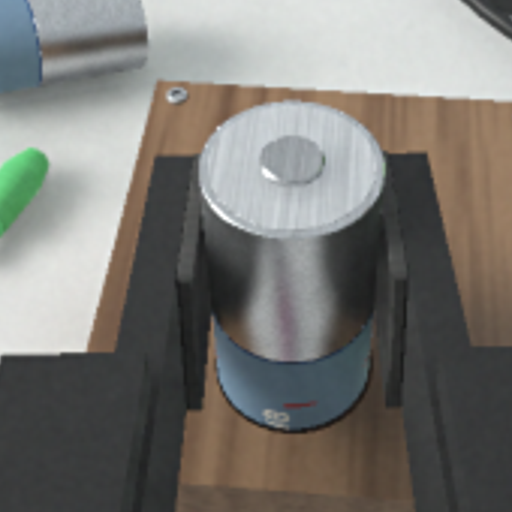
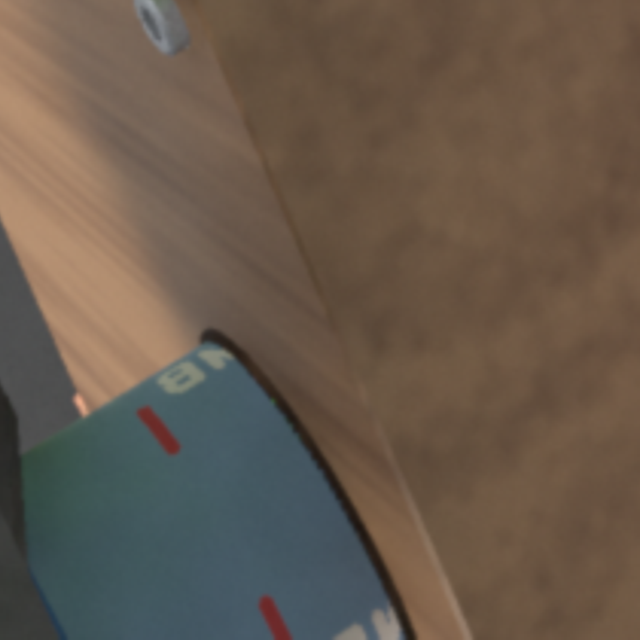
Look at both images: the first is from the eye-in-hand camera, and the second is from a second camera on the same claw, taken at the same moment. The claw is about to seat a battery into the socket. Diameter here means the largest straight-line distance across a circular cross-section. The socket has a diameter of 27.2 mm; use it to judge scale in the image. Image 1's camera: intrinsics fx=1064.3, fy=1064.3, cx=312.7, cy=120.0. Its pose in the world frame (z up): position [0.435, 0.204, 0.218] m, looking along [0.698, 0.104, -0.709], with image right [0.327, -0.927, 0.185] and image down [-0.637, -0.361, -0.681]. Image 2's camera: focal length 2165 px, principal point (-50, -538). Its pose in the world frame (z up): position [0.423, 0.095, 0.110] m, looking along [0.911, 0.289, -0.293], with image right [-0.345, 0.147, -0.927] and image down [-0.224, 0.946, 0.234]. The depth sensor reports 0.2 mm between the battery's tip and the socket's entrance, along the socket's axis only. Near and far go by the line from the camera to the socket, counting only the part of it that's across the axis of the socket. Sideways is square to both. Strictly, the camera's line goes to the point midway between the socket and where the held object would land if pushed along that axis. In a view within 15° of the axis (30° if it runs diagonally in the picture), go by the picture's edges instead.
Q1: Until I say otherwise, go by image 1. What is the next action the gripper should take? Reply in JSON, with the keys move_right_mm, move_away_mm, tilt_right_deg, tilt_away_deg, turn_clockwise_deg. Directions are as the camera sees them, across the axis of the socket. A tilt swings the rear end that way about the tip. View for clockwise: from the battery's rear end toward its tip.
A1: {"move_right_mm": 0.2, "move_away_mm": 0.0, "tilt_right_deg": 0, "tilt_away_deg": 0, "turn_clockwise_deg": 0}

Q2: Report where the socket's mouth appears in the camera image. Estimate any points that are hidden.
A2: (294, 361)

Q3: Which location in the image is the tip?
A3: (293, 361)

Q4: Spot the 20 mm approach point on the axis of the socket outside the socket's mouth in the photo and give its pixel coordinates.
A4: (293, 293)

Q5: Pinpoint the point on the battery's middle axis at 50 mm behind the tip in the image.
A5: (291, 164)

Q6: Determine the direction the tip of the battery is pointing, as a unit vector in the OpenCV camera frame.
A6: [-0.01, 0.71, 0.71]

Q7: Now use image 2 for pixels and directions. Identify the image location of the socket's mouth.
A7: (308, 511)

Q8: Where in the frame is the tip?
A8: (306, 516)

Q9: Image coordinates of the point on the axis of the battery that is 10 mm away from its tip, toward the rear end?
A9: (185, 595)

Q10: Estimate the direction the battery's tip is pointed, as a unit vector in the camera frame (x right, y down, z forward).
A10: [0.87, -0.40, 0.27]

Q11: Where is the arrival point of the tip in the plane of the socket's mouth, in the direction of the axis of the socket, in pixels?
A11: (309, 515)

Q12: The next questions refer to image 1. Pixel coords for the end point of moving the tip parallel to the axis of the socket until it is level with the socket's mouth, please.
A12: (293, 361)
